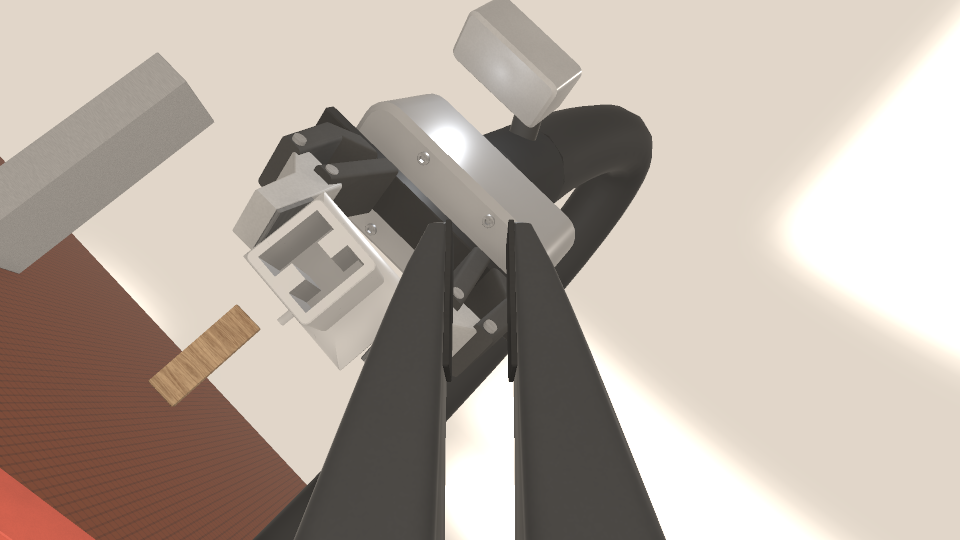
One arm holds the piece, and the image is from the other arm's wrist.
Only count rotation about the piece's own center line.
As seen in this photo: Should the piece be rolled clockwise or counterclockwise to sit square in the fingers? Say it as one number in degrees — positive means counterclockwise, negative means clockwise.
4

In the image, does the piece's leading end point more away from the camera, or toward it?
Toward

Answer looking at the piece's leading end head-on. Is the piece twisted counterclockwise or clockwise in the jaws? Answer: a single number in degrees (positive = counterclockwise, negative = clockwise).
-4
